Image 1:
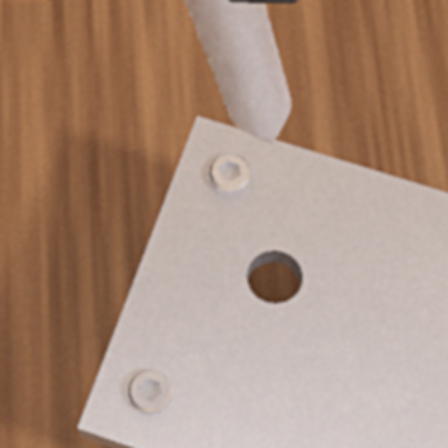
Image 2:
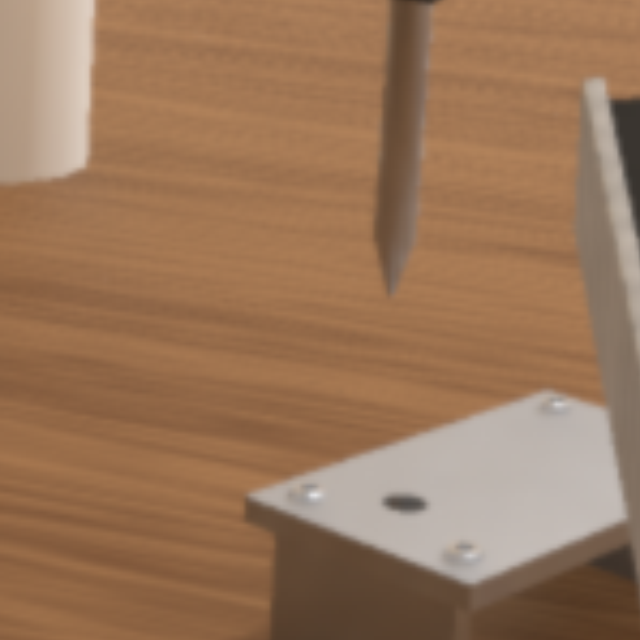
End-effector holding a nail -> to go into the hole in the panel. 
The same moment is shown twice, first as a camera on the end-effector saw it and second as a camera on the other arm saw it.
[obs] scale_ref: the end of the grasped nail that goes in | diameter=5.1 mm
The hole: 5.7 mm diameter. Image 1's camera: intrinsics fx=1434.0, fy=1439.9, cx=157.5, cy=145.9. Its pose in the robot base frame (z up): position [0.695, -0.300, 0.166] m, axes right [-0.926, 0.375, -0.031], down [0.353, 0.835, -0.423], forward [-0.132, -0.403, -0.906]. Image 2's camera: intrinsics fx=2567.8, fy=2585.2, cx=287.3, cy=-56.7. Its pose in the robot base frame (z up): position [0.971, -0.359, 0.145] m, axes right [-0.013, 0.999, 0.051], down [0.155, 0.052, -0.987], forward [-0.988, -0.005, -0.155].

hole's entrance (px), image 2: [405, 503]
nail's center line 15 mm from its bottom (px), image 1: [247, 68]
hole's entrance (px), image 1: [274, 276]
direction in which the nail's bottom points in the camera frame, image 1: [0.19, 0.35, 0.92]
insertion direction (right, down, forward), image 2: [-0.05, 0.99, 0.16]
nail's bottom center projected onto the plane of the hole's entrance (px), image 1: [260, 249]
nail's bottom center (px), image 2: [390, 295]
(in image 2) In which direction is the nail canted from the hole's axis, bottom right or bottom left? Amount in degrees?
1 degree left
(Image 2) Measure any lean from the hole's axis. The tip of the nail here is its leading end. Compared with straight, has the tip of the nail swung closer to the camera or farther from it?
farther
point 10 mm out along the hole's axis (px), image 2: [409, 424]
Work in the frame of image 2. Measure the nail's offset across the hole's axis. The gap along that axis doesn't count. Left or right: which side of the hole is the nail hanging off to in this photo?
left
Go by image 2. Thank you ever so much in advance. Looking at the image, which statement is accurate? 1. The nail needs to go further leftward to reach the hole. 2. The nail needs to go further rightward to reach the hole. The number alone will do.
2
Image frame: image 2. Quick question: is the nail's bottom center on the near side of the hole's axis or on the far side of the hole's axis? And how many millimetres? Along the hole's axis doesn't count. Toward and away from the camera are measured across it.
0.3 mm to the near side
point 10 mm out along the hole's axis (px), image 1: [279, 240]
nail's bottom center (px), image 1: [270, 139]
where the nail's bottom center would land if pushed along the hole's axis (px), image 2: [378, 502]
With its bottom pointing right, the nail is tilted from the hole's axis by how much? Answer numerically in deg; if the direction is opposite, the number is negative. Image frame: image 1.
+9
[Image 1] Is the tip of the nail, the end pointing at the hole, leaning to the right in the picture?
Yes
